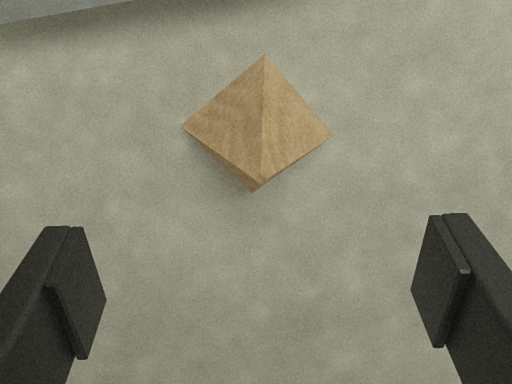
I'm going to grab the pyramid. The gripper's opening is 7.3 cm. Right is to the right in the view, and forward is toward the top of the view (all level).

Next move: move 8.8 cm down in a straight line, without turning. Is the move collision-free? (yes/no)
yes
